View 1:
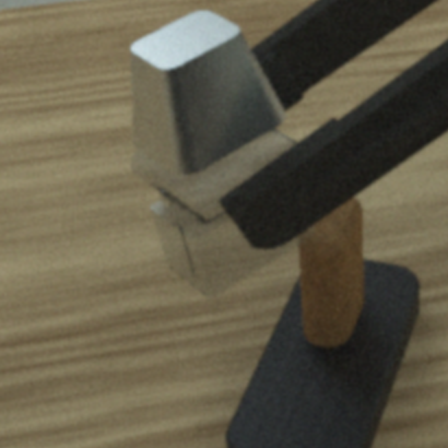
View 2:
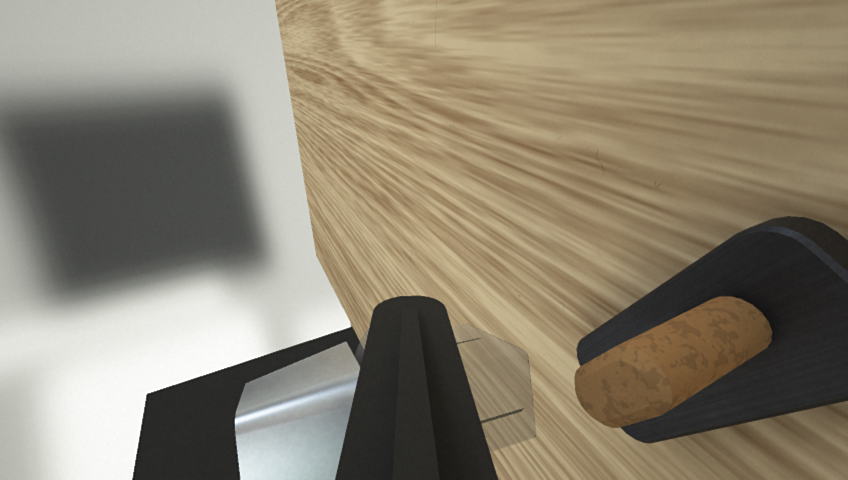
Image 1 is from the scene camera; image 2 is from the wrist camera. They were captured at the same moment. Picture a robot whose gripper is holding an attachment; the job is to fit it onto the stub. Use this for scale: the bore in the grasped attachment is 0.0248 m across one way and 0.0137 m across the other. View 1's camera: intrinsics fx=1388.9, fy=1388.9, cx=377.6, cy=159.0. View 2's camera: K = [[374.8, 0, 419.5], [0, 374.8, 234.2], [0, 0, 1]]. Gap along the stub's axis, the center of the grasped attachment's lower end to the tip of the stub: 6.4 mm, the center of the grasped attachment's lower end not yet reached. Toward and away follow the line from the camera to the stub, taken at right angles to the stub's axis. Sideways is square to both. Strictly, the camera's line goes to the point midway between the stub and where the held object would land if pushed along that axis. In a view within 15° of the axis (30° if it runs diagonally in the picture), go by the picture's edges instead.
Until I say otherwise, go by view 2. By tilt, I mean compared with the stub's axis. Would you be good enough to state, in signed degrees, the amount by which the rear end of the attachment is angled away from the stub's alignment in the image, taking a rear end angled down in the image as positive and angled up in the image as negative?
-8°
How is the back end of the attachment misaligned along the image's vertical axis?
Tilted up
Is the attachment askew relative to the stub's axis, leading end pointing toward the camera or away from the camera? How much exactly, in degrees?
toward, 1°
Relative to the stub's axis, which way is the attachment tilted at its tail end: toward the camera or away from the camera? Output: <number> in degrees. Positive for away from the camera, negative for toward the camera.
1
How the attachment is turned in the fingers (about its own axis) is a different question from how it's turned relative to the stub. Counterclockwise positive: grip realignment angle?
-14°
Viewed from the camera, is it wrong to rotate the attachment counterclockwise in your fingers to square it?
Yes
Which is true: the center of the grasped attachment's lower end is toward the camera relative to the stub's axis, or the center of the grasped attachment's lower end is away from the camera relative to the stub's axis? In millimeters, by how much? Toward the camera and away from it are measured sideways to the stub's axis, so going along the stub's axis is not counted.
away, 24.1 mm
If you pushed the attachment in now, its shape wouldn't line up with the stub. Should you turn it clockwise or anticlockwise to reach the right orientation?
Turn it anticlockwise.
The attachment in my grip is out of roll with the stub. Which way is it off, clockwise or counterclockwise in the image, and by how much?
Clockwise, by 35°.
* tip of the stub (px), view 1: (330, 216)
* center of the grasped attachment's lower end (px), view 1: (241, 249)
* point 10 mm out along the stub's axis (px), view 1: (329, 184)
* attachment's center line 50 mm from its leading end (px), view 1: (191, 63)
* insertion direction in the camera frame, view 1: [0.01, 0.79, 0.61]
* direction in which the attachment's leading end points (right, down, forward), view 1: [0.15, 0.81, 0.57]
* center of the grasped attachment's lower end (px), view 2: (496, 372)
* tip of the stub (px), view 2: (608, 392)
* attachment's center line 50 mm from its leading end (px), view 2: (277, 427)
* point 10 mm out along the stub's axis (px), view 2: (568, 414)
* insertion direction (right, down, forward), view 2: [0.89, -0.22, 0.40]
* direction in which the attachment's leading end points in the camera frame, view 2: [0.94, -0.11, 0.32]
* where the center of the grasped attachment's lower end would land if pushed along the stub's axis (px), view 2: (517, 362)
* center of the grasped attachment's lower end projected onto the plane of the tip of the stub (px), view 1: (243, 270)
